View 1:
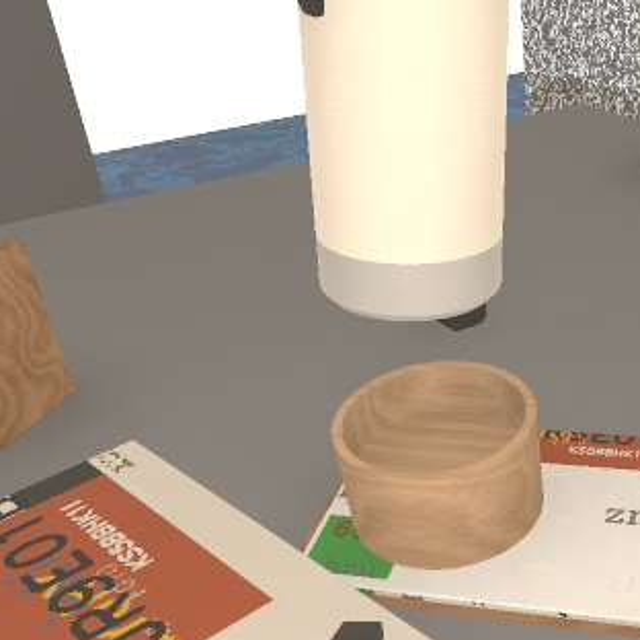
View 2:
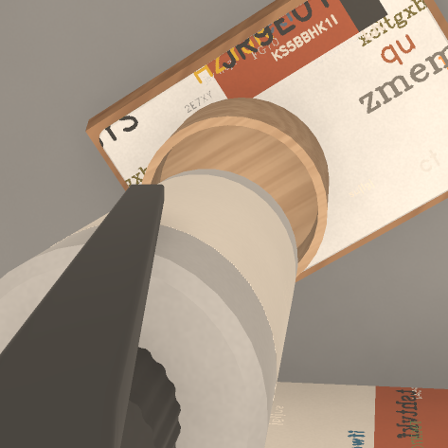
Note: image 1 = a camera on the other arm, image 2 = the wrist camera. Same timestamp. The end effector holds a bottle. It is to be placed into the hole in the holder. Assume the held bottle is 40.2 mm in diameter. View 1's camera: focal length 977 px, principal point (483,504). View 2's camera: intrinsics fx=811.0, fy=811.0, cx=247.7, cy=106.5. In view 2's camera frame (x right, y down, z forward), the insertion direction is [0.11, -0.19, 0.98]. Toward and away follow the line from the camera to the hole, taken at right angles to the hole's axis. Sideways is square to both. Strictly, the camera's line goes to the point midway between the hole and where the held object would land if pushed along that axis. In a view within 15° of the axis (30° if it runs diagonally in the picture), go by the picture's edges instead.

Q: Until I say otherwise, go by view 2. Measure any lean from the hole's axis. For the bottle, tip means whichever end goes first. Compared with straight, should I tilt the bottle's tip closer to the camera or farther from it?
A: Closer to the camera.

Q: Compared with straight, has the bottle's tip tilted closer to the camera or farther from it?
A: Farther from the camera.

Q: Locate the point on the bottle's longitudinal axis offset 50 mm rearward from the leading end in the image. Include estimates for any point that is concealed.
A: (163,321)

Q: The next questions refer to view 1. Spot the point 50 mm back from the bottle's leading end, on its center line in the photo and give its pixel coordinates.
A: (405,44)

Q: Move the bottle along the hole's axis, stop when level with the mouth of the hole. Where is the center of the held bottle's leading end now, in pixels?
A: (432,415)

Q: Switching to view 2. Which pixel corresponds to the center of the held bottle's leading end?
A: (209,256)

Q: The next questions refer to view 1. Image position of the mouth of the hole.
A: (433,416)

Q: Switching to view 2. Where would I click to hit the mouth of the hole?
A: (232,209)

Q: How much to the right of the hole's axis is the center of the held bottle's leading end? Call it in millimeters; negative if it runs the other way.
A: -0.5

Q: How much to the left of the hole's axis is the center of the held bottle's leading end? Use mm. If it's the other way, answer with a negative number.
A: 0.5

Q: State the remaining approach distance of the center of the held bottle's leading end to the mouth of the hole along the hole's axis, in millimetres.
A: 34.6 mm

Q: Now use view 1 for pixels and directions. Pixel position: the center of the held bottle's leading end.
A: (411,288)

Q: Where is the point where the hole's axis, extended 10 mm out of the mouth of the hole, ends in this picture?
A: (427,381)

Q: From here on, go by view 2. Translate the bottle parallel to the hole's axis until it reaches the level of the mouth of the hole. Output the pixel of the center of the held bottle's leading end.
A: (230,209)

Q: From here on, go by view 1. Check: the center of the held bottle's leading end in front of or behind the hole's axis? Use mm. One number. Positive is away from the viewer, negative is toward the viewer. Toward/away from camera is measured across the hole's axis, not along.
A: 0.5
